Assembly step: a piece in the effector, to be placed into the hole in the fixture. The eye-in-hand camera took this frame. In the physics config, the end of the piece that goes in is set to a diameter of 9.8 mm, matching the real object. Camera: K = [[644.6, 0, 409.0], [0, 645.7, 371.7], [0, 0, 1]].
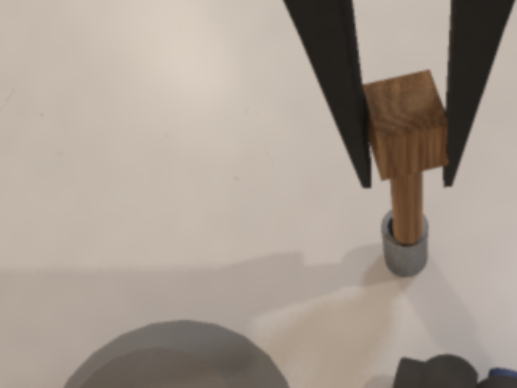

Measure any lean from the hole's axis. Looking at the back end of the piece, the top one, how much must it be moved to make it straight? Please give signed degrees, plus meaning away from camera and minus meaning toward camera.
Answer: -5°

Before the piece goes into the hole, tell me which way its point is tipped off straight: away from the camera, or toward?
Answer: Toward

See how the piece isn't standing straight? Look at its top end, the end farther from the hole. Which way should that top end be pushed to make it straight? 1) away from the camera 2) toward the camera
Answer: 2

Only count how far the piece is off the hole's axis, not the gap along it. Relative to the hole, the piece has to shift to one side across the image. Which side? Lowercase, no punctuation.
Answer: left

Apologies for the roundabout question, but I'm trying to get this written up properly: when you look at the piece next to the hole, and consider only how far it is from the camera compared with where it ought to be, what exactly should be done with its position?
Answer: Move it farther from the camera
